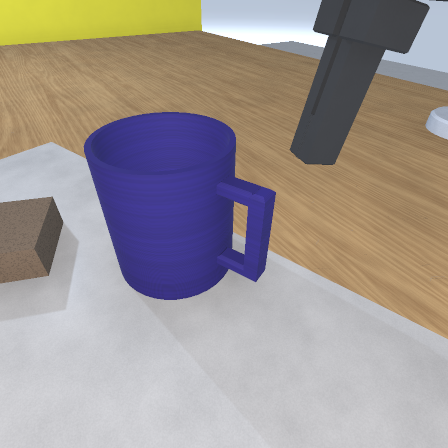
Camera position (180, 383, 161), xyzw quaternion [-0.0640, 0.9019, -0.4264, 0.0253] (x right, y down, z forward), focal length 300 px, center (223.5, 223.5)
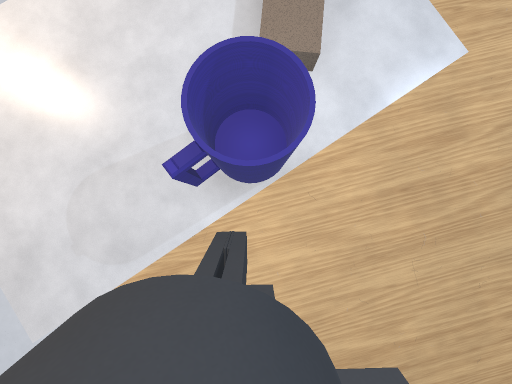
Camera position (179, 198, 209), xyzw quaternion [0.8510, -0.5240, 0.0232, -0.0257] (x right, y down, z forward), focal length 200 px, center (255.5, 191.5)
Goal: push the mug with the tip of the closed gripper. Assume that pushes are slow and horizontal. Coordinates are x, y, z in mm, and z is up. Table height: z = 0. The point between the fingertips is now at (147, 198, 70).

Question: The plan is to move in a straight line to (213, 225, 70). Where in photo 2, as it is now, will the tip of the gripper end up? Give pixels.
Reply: (241, 145)

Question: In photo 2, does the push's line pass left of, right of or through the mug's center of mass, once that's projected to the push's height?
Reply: Through it

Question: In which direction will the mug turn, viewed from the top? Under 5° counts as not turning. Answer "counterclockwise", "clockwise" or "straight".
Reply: straight

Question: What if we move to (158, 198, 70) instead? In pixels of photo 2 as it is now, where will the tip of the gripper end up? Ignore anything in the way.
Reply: (239, 233)

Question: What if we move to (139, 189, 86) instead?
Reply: (236, 270)
